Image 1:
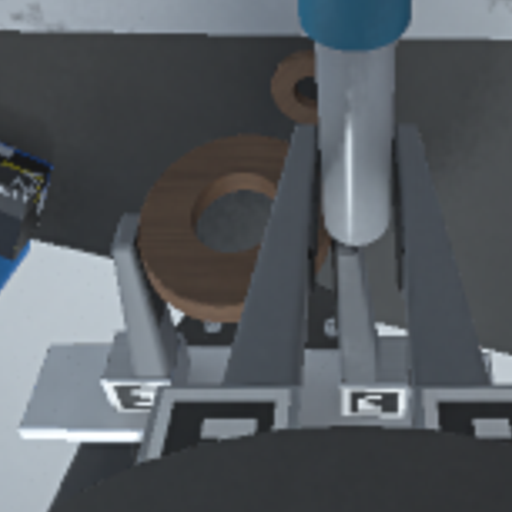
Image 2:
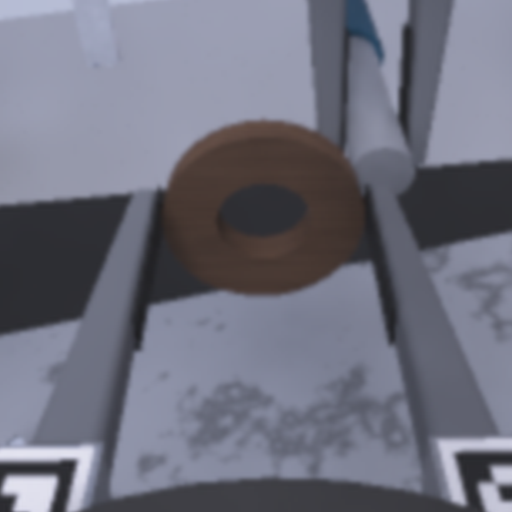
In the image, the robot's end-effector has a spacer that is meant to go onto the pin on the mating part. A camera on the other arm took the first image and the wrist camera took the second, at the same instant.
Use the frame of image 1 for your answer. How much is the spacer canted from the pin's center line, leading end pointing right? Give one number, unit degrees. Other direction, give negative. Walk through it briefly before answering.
Leading end at [236, 210]
10 mm back along its center line: [241, 238]
If it were straight, that would be at [241, 238]
The difference has a component of 0.5 px right
At about 4.8 px/mm, that's 0.5 / 4.8 = 0.1 mm
Its tail end leans asin(0.1 / 10) = 1° that way, so its leading end points left
Answer: -1
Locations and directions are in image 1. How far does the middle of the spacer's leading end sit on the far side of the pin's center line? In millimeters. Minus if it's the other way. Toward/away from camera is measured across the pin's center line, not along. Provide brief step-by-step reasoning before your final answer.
Image 1: leading end at [236, 210], pin at [356, 215]
Image 2: leading end at [263, 201], pin at [383, 174]
Let g be the gap along the axis, d the offset away from image 1's camera, and s the offset to the right in image 1
s ≈ -23.7 mm
In image 1 it looks -1.1 mm out along the axis: 0.56 g - 0.82 d - 0.12 s = -1.1
In image 2 it looks -0.3 mm out along the axis: 0.61 g + 0.72 d + 0.34 s = -0.3
Solving: g = 3.9 mm, d = 7.5 mm
Answer: 7.5
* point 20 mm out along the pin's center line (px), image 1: [357, 271]
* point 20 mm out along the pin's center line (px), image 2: [401, 241]
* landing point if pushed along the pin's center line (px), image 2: [263, 189]
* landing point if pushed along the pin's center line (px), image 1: [234, 198]
